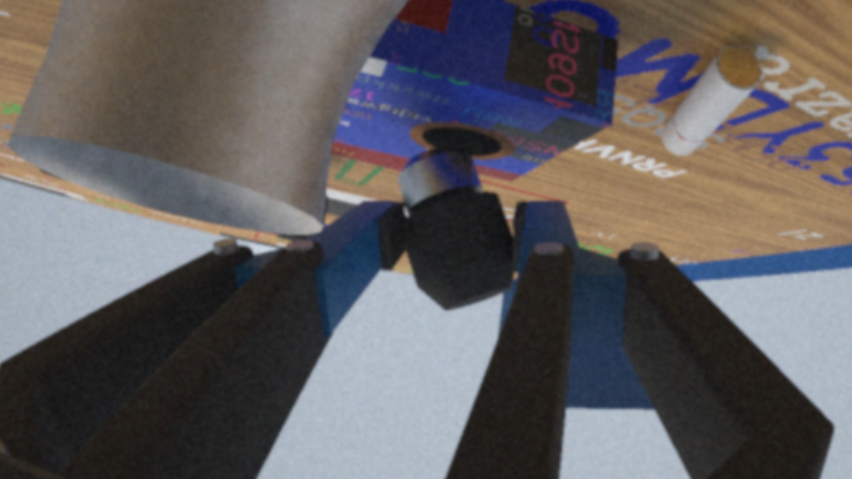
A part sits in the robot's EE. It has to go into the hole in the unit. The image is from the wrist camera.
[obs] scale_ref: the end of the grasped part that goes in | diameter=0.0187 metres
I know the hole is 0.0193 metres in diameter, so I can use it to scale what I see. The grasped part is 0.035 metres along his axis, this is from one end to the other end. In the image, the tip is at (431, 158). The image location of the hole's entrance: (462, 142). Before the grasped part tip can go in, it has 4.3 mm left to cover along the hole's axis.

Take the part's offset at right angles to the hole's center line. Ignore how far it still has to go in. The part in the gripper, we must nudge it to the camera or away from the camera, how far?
To the camera, 3.4 mm.
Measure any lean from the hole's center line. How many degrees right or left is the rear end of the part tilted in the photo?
26° right.
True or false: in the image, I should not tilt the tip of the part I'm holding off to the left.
True
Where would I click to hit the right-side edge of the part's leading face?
(457, 152)
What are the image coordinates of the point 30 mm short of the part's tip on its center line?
(470, 277)
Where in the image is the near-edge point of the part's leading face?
(431, 148)
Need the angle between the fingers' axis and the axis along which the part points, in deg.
65 degrees
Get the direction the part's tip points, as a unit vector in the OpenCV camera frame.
[-0.34, -0.91, 0.23]
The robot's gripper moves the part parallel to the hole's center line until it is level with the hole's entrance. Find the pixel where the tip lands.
(434, 142)
